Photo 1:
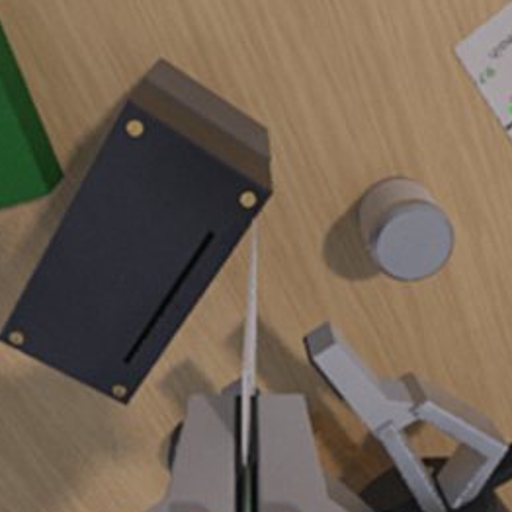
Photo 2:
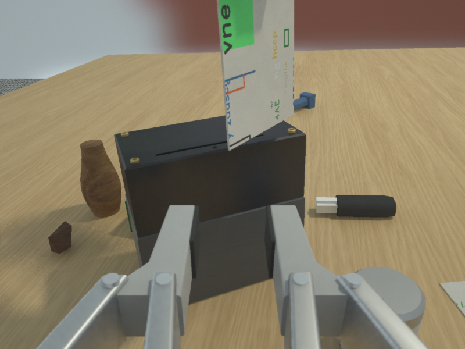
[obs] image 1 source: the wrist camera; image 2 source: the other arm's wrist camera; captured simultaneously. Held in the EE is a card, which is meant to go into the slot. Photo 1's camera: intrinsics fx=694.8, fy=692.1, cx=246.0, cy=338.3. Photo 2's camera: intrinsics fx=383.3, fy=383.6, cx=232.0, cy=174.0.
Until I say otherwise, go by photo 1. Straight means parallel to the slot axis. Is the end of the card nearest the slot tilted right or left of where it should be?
right
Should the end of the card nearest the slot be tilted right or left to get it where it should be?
left
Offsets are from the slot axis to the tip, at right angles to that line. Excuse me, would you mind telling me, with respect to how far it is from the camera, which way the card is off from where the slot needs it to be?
Too near the camera
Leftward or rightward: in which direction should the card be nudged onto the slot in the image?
Leftward
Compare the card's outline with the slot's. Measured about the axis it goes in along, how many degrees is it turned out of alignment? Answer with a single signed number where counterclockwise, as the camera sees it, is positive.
+33 degrees
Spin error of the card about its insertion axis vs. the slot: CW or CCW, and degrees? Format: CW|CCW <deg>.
CCW 33
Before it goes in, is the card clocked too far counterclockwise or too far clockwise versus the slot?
counterclockwise
